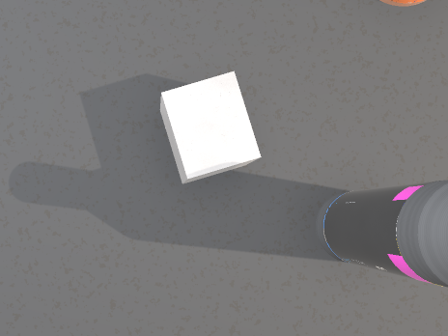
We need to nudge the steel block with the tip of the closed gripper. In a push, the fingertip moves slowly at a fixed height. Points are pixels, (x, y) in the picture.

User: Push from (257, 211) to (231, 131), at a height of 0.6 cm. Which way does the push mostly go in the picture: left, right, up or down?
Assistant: up

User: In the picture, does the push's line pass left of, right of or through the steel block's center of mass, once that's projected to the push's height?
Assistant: Right of it

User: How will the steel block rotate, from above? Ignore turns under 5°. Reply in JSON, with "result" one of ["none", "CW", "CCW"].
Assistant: {"result": "CCW"}
